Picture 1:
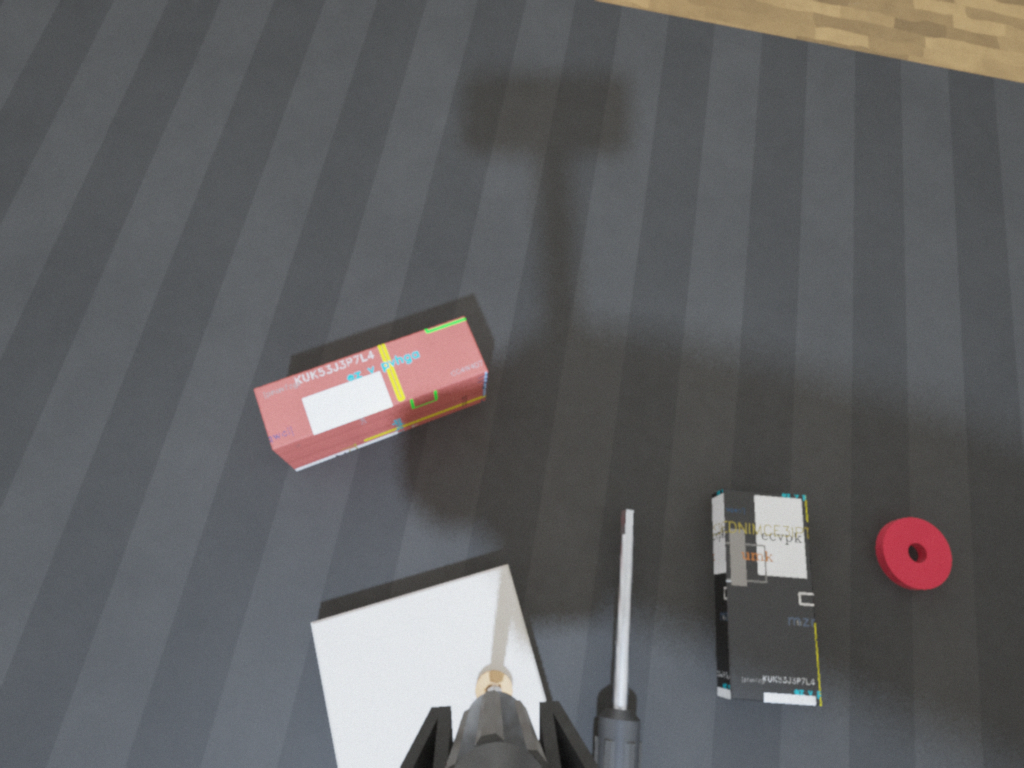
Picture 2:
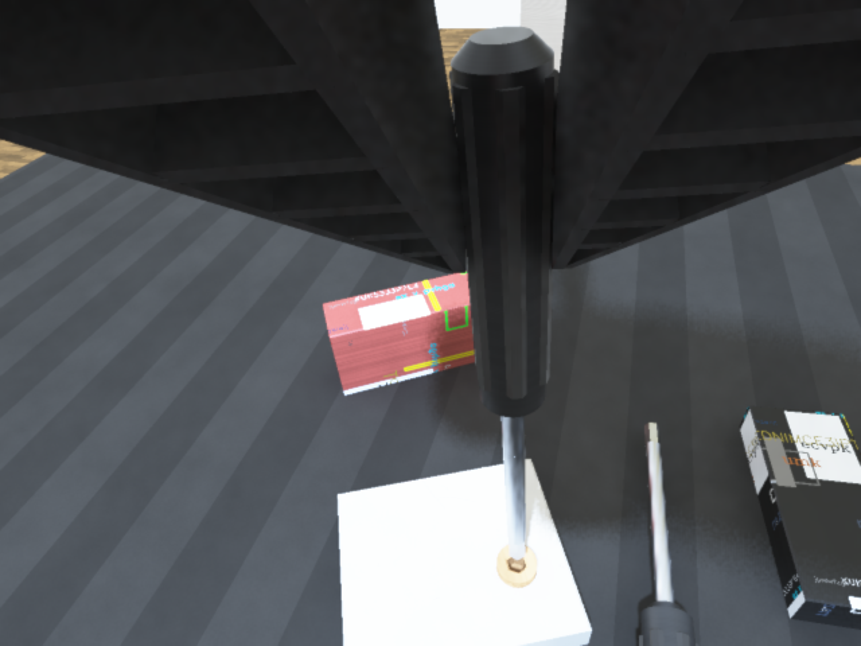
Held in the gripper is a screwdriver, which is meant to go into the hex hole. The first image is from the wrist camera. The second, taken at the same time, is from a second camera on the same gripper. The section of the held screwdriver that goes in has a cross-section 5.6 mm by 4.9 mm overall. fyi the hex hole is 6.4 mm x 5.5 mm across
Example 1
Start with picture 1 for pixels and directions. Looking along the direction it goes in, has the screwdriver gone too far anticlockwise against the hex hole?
No
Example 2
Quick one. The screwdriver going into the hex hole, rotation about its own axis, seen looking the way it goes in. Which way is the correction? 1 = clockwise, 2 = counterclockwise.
2
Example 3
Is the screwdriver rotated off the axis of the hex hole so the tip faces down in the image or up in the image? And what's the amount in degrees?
0°
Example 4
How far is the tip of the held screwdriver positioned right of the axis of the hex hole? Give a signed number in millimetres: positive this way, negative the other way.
0.0
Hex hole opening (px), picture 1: x=494, y=691
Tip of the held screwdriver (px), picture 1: x=494, y=692
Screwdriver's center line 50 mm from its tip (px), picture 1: x=495, y=711
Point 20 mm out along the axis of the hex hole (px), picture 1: x=496, y=697
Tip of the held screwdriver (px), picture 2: x=517, y=552
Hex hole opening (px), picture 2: x=516, y=562
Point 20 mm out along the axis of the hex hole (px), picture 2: x=518, y=530
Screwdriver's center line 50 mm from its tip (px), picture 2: x=514, y=457
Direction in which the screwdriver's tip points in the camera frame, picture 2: [0.11, 0.75, 0.65]
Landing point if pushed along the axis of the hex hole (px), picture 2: x=516, y=562
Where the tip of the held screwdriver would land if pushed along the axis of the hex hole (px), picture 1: x=494, y=691
